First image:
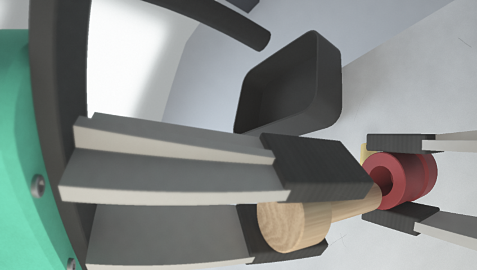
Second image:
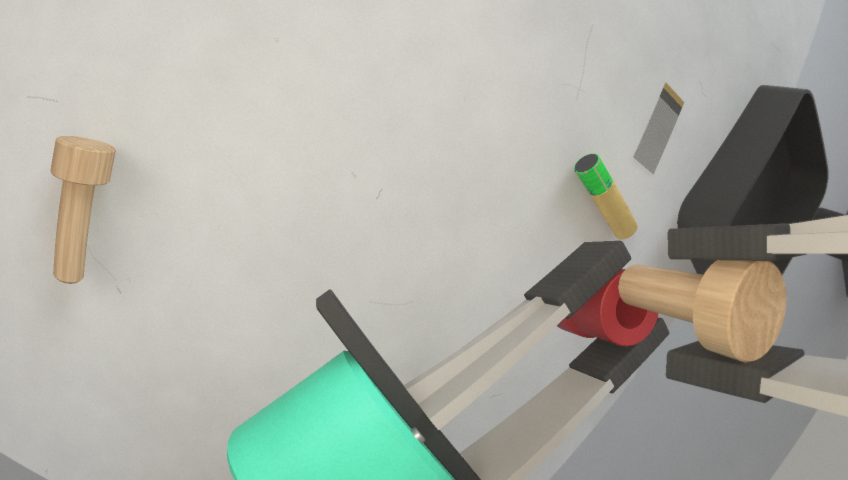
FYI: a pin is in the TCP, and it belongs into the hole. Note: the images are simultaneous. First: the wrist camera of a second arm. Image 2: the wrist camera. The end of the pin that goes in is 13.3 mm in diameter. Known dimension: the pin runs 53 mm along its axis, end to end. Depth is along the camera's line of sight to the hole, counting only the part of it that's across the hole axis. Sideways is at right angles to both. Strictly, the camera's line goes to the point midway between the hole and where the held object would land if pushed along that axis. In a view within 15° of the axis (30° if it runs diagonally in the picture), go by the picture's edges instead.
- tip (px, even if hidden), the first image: (371, 195)
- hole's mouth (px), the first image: (380, 181)
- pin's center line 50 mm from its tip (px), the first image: (285, 213)
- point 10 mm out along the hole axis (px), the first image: (367, 184)
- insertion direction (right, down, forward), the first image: [0.89, 0.01, 0.45]
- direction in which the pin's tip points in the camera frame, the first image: [0.88, 0.05, 0.48]
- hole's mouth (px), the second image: (632, 308)
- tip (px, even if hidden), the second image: (632, 284)
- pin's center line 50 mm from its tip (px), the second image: (750, 309)
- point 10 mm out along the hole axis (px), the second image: (650, 312)
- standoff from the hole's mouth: 0.6 mm
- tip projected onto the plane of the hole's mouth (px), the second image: (631, 284)
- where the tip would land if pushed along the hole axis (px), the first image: (371, 195)
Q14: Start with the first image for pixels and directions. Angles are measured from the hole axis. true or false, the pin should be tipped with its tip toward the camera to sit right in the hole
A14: true
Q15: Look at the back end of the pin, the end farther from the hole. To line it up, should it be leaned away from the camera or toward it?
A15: Away
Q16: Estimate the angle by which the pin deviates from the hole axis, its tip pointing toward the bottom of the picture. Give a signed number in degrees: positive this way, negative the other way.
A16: 2
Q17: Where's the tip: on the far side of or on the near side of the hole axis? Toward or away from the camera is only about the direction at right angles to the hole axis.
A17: far side
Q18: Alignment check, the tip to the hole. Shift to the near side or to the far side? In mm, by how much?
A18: near side, 6.4 mm
